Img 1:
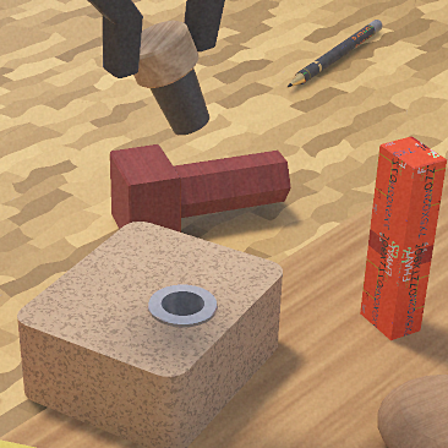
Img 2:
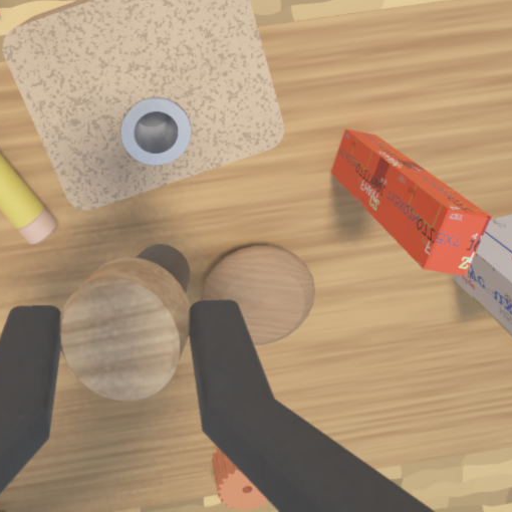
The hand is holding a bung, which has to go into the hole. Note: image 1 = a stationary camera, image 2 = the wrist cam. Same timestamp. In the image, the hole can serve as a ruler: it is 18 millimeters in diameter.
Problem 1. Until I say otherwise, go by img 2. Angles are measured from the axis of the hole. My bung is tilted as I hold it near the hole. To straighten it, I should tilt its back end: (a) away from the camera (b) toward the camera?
a
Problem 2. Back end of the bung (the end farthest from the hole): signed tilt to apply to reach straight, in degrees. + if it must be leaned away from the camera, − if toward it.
15°
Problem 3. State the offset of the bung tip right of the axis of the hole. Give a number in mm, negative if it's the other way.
-4
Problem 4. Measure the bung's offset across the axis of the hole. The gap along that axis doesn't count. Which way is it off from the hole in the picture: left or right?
Left
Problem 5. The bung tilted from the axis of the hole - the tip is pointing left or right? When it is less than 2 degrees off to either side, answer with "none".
right
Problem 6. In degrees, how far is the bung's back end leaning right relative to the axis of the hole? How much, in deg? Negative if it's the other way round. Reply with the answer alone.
-16
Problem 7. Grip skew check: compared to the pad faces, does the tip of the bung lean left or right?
right
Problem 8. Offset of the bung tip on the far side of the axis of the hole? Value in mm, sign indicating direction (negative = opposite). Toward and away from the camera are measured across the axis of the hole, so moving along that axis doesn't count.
7
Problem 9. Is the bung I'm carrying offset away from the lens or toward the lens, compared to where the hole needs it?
It's offset away from the lens.
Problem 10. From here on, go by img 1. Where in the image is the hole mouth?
(182, 303)
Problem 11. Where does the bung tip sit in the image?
(191, 123)
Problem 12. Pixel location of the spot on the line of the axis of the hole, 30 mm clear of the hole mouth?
(183, 241)
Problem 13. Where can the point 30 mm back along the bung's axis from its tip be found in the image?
(160, 52)
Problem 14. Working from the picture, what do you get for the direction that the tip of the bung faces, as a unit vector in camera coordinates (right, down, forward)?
[0.39, 0.72, 0.58]
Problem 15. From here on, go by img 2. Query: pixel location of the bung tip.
(162, 271)
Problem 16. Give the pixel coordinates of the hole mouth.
(156, 132)
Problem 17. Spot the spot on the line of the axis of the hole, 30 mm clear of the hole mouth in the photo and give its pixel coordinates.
(161, 160)
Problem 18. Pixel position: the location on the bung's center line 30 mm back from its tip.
(125, 327)
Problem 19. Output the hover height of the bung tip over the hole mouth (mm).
85 mm
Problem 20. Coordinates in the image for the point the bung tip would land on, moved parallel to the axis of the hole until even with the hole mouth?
(147, 151)
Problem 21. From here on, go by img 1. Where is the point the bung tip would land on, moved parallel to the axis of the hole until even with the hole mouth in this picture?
(189, 314)
